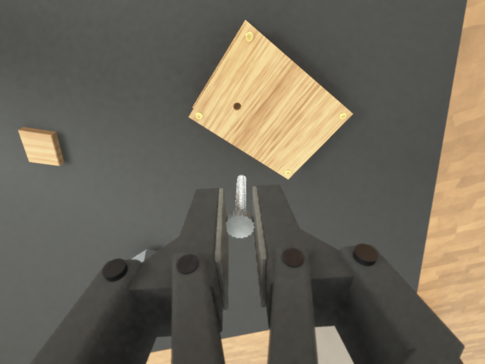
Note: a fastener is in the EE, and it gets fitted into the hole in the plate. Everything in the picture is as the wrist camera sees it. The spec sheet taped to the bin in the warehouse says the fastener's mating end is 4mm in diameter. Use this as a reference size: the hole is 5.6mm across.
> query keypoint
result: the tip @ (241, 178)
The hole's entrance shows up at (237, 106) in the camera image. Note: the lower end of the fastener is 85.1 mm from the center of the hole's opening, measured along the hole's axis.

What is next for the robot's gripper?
Swing the fastener's tail end 3 degrees to the right and 6 degrees further from the camera, pivoting on its tip. Move the fastener 3.1 mm nearer to the camera. Then slide it straight in.
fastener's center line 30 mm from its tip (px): (239, 222)
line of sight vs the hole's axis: 19 degrees
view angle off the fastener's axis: 29 degrees
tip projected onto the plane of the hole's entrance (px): (237, 111)
